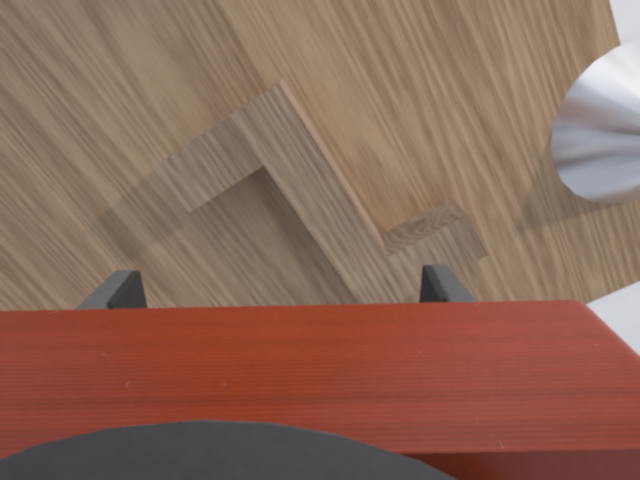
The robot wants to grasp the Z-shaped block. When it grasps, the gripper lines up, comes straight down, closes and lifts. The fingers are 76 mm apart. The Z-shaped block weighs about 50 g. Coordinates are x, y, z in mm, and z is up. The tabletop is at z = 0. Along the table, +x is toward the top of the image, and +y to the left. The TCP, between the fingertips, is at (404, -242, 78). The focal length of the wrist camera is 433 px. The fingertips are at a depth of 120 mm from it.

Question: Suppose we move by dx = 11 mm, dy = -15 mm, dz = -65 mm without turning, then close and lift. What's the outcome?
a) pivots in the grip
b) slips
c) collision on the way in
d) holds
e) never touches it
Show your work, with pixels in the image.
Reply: Open fingertips: (235, 183) and (424, 180)
Their height above the table: 14 mm
Way in: a finger hits the Z-shaped block at (228, 174).
Answer: c
